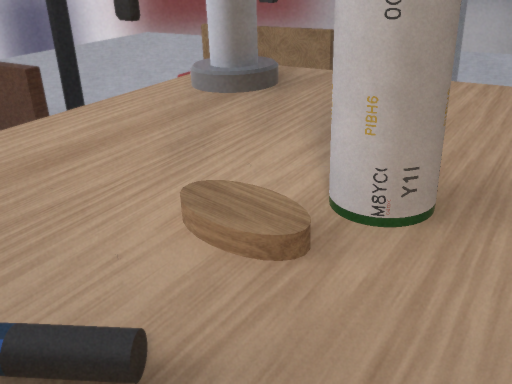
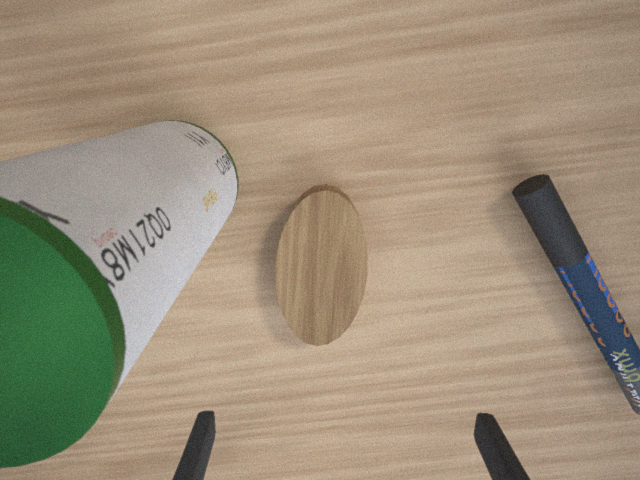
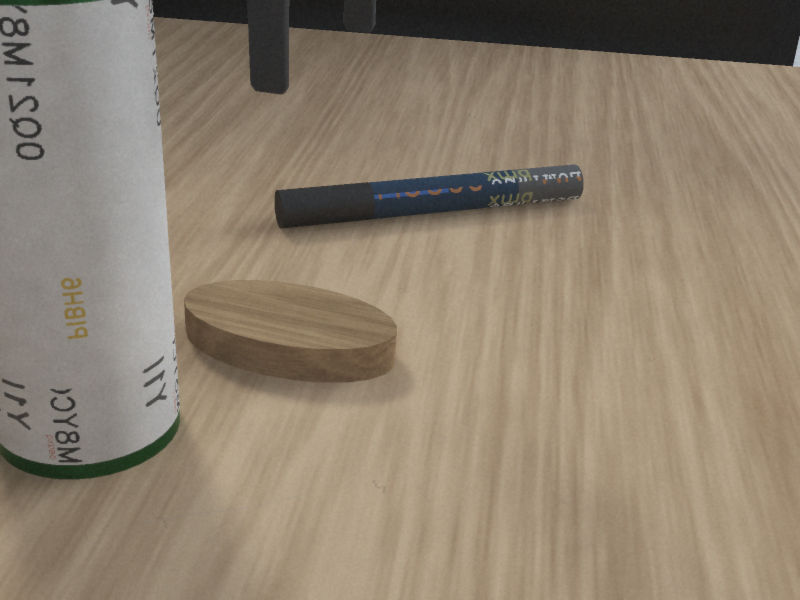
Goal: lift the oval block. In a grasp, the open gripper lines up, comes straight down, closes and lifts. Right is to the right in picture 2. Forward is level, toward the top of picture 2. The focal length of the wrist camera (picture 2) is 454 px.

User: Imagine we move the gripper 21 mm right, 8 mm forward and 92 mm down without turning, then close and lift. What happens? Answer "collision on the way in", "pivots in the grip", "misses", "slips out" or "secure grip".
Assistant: collision on the way in

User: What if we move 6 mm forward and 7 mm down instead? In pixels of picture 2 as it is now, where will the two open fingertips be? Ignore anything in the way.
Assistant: (218, 388) and (468, 390)

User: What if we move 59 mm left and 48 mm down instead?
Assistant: (83, 332) and (275, 335)

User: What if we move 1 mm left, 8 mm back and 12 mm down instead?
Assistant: (223, 415) and (456, 417)

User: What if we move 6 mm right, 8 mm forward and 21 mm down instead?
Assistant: (245, 353) and (474, 355)

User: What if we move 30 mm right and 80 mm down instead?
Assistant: (320, 294) and (482, 296)
